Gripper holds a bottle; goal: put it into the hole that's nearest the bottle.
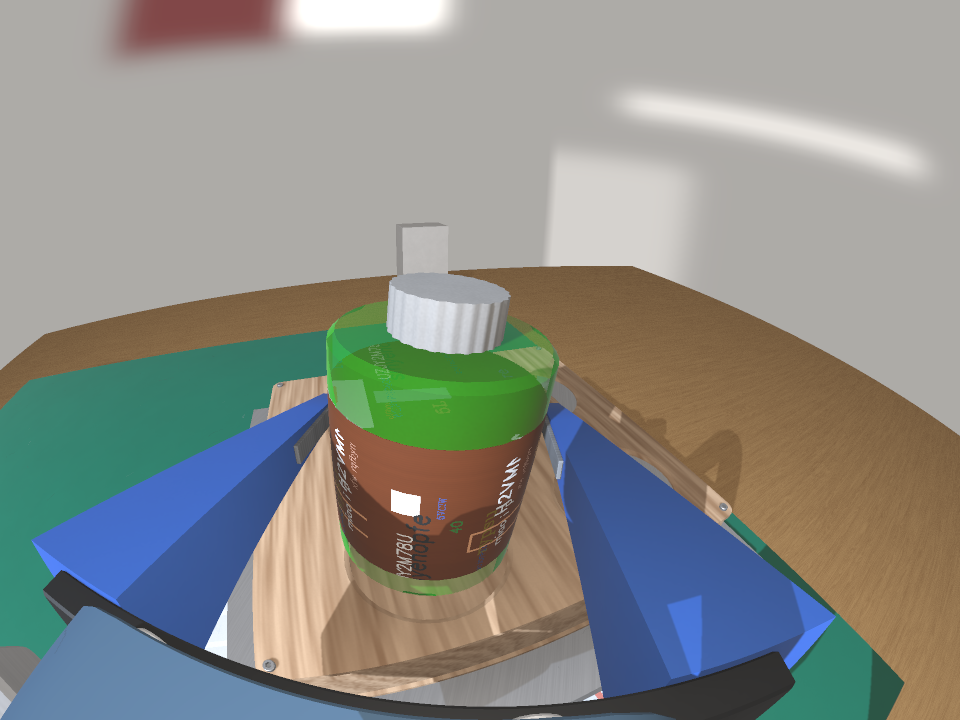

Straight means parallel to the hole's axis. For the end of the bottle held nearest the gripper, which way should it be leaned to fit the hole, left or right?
left
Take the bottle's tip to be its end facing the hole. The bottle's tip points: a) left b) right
a
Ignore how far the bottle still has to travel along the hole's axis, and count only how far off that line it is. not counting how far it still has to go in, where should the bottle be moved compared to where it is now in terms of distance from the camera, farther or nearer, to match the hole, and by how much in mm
farther, 1.4 mm
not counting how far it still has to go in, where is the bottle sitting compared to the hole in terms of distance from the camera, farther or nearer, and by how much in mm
nearer, 1.4 mm
